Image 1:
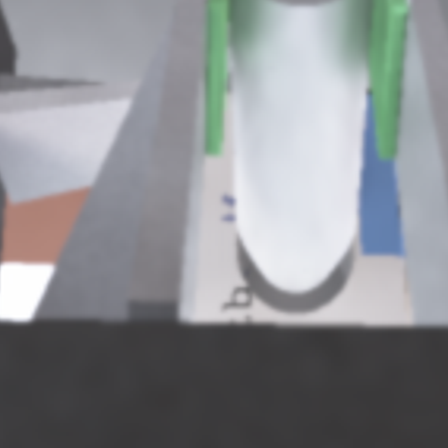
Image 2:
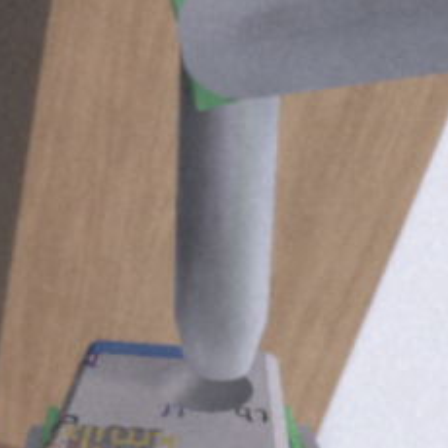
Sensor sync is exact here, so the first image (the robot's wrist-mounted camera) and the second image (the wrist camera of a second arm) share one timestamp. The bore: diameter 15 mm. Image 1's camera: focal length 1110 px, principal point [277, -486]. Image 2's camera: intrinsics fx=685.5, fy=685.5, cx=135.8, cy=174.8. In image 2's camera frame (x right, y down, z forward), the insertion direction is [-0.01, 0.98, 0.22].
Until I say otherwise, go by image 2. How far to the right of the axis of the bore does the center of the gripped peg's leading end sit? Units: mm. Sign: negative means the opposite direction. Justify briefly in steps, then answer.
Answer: Tip at [217, 364], bore at [205, 386]
Gap along the axis ≈ 3.9 mm
Pushed straight in, it lands at [216, 387]
Its miss has a component of 11.7 px to the right
Scale that way ≈ 6.47 px/mm
Offset = 11.7 / 6.47 = 1.8 mm
=> 1.8
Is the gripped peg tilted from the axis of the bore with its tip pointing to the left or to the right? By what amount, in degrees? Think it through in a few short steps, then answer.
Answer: Tip at [217, 364]
30 mm back along its center line: [225, 174]
If it were straight, that would be at [225, 174]
The difference has a component of 0.1 px to the left
At about 6.97 px/mm, that's 0.1 / 6.97 = 0.0 mm
Its back end leans asin(0.0 / 30) = 0° that way
=> 0 degrees
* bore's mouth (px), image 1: [295, 246]
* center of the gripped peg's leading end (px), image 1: [295, 246]
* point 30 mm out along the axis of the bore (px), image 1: [299, 112]
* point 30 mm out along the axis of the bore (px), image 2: [211, 199]
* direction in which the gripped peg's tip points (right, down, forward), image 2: [-0.01, 0.98, 0.22]
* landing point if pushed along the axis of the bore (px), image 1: [295, 261]
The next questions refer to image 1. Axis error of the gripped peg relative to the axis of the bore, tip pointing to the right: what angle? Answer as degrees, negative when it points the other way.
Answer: 0
